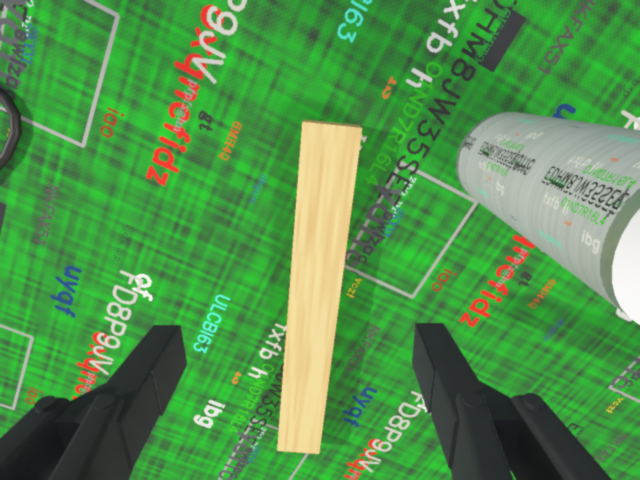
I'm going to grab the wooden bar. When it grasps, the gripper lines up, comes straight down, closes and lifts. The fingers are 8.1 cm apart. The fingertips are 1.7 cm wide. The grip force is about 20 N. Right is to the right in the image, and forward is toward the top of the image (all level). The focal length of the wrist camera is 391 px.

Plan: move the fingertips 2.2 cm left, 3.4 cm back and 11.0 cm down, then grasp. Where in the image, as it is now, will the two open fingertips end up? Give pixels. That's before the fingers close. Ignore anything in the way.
(213, 282) and (338, 281)

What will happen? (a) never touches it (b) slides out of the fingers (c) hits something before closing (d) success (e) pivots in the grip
c

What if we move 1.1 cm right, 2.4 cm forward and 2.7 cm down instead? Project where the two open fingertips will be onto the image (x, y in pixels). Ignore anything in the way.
(227, 252) and (433, 250)

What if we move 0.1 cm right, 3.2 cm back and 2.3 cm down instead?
(212, 372) and (396, 371)
